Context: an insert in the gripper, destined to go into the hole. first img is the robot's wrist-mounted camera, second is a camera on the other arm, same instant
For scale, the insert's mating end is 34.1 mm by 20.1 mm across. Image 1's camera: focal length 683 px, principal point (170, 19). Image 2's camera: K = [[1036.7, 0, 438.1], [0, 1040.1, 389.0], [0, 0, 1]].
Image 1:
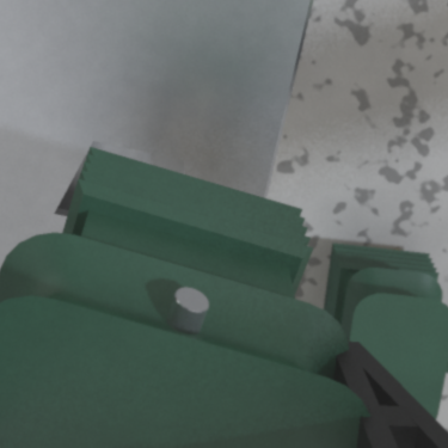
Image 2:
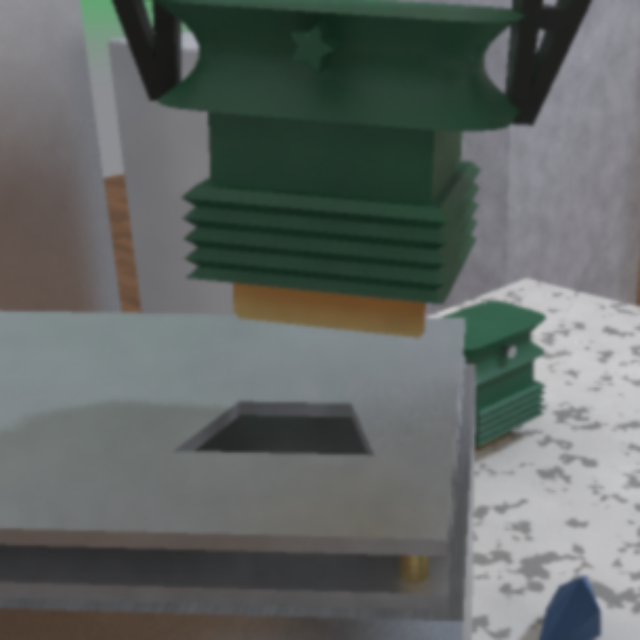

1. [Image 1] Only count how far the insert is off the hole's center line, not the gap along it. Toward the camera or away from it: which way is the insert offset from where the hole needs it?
Toward
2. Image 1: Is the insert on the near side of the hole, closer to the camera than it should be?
Yes
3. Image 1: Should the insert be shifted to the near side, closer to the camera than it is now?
No
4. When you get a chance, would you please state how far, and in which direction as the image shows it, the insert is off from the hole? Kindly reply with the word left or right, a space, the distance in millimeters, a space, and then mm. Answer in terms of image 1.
right 11.2 mm
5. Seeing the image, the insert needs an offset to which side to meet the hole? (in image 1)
The left
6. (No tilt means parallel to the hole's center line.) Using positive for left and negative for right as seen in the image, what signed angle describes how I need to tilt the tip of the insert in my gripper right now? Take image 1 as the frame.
-3°
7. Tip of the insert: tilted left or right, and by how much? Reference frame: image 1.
Left by 3°
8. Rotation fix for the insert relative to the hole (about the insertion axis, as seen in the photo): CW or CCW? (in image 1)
CCW
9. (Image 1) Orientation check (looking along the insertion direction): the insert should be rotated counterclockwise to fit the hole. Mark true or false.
True
